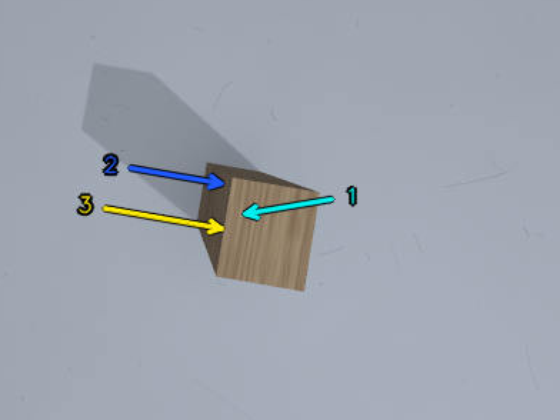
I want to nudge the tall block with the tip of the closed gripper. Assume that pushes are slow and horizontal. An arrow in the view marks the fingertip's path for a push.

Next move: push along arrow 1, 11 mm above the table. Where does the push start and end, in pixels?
From [331, 199] to [245, 213]

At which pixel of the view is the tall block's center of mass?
[243, 211]

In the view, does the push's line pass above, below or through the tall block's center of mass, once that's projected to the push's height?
Below it

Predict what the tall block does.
It slides, and turns clockwise by about 15° (seen from above).
